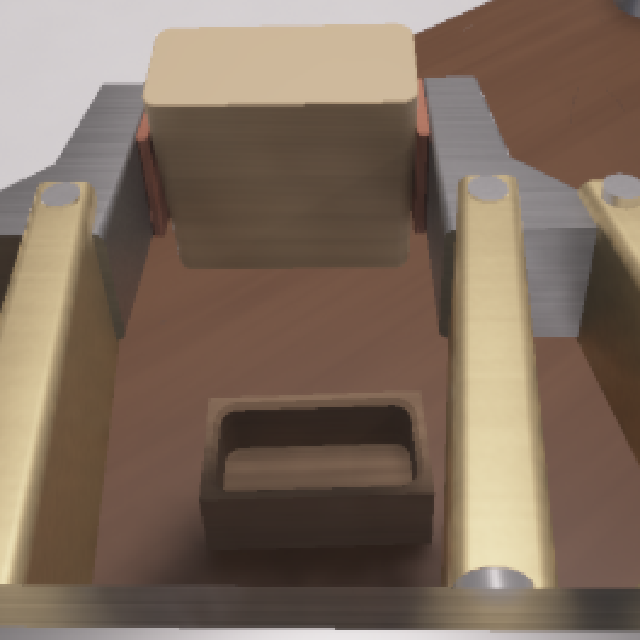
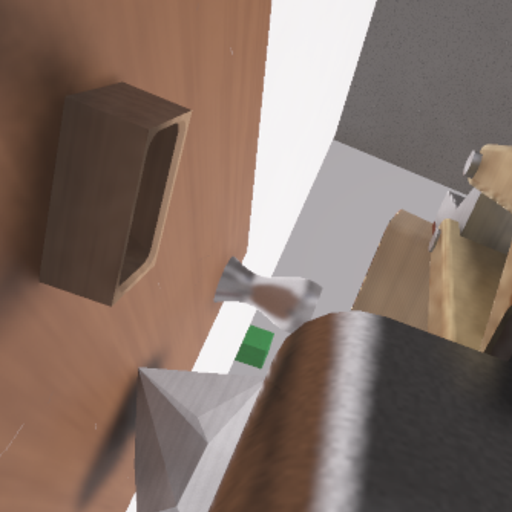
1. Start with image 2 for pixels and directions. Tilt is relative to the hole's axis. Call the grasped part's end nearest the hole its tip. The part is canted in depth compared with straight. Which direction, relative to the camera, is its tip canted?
Away from the camera
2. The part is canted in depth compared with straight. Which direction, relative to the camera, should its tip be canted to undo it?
Toward the camera
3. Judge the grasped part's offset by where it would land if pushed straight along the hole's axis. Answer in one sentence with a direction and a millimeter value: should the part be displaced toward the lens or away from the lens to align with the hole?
It should be displaced 1 mm toward the lens.
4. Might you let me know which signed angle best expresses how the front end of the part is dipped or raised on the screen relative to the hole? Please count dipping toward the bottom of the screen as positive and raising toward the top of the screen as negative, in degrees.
-5°
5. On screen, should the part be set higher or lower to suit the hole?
lower
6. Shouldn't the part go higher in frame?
No
